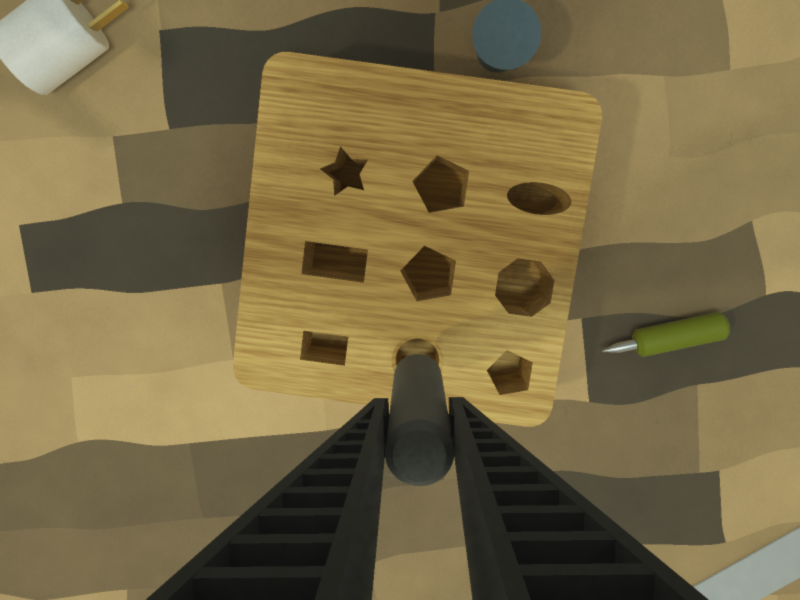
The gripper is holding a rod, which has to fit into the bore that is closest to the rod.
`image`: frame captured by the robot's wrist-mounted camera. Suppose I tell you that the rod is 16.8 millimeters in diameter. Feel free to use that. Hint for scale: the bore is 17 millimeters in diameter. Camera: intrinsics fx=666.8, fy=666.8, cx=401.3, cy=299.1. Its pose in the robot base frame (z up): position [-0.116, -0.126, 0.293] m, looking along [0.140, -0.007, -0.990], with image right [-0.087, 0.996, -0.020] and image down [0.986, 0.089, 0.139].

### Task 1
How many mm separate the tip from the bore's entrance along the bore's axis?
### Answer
Can't tell exactly when looking along the axis: roughly 8 to 35 mm. A look from the side would help.
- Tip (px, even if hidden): (417, 376)
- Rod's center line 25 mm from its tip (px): (418, 396)

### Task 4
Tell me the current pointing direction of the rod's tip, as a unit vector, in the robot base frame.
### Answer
[0.00, 0.00, -1.00]

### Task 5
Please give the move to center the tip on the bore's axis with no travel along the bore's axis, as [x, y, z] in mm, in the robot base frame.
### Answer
[0.0, -0.1, 0.0]
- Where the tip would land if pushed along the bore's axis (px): (417, 360)
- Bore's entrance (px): (417, 360)

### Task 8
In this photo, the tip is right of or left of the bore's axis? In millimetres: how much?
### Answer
0 mm

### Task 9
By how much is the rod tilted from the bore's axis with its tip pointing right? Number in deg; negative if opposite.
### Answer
0

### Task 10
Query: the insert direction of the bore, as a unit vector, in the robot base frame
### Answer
[0.00, 0.00, -1.00]
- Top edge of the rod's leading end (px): (417, 358)

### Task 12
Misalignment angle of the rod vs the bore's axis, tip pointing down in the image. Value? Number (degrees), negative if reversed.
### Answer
0
